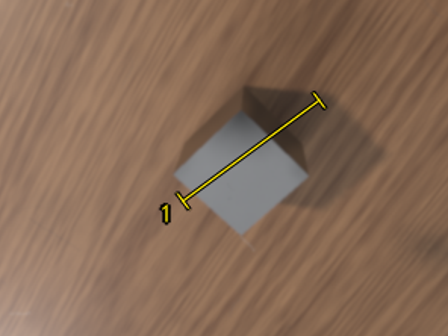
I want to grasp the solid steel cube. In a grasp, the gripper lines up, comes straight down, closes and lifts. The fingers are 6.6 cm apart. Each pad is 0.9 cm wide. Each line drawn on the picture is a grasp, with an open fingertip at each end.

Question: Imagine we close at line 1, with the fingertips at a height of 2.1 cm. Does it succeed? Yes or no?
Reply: Yes
